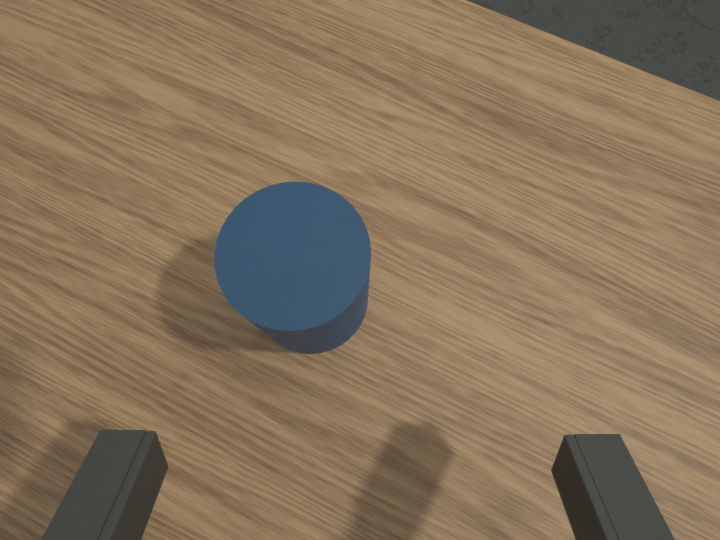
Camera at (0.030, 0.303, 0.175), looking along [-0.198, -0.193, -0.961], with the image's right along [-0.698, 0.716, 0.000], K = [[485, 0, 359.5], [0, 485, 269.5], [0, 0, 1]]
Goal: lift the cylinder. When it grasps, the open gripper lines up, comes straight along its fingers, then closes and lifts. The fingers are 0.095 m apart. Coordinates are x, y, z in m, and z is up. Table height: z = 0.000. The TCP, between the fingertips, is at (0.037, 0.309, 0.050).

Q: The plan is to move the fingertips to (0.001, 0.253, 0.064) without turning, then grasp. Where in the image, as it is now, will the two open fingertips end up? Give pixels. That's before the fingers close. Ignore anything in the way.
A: (108, 178) and (486, 181)

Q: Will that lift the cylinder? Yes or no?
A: No
